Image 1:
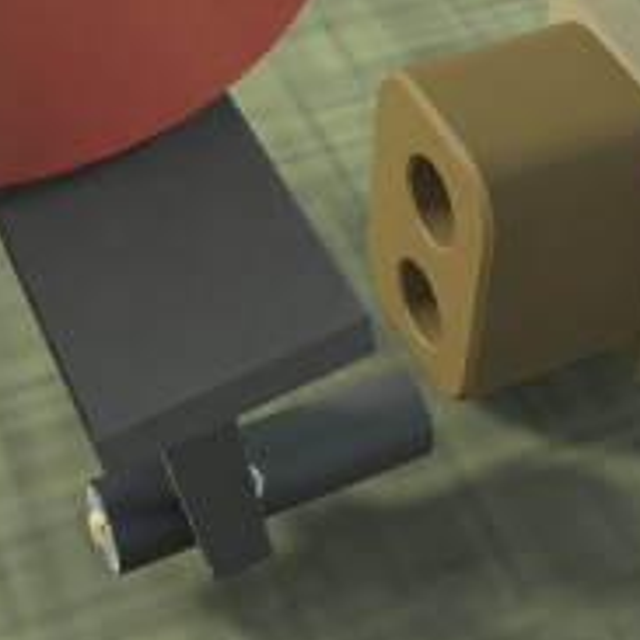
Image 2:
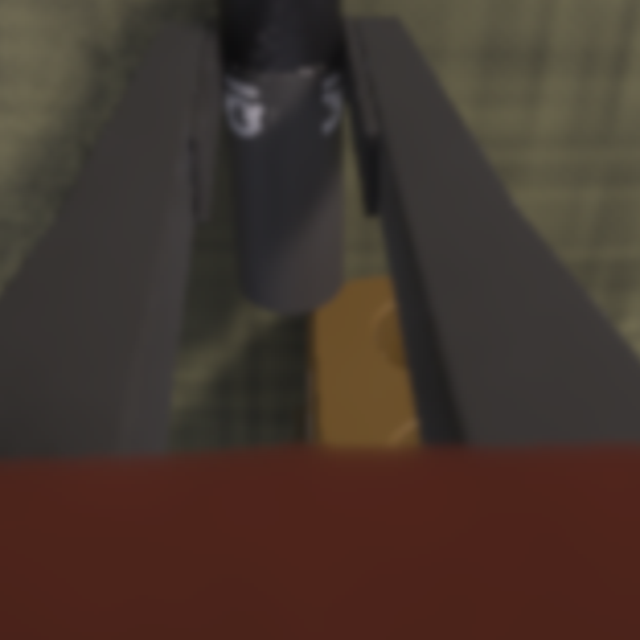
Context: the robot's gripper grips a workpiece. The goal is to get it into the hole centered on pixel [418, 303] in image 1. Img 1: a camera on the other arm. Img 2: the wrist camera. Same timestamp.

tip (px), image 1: (413, 411)
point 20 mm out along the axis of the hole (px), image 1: (306, 341)
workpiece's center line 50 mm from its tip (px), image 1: (102, 528)
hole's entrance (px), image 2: (427, 332)
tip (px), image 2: (290, 279)
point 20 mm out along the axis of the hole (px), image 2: (435, 222)
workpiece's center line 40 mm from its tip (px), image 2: (280, 14)
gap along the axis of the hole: 10.6 mm
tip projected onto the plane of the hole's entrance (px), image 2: (292, 334)
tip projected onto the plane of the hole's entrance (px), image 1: (473, 389)
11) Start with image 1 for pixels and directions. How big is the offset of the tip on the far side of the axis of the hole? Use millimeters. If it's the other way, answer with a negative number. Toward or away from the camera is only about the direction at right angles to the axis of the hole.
-10.4
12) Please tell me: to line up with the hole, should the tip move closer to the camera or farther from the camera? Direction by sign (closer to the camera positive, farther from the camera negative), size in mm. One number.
-10.4
